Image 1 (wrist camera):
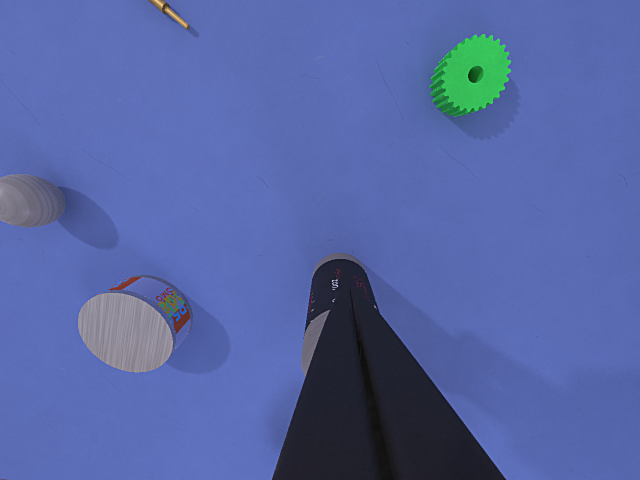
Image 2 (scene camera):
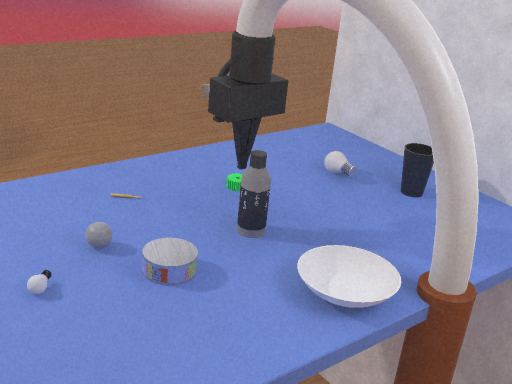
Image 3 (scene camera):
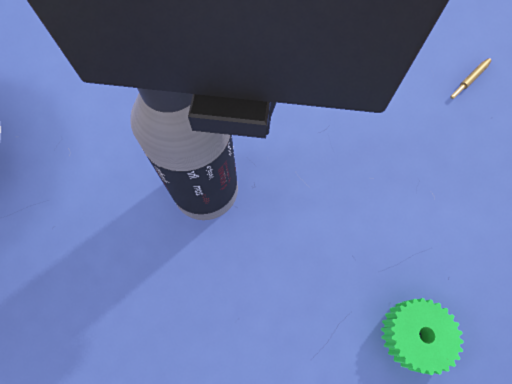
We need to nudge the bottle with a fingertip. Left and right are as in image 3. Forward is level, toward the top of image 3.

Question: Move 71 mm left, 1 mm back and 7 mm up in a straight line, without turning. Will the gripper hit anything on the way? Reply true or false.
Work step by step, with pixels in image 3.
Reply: Path of the gripper's tip: (260, 122) to (117, 117)
Height above the table: 106 mm to 113 mm
After 13 mm, a finger hits the bottle at (225, 113).
Answer: true
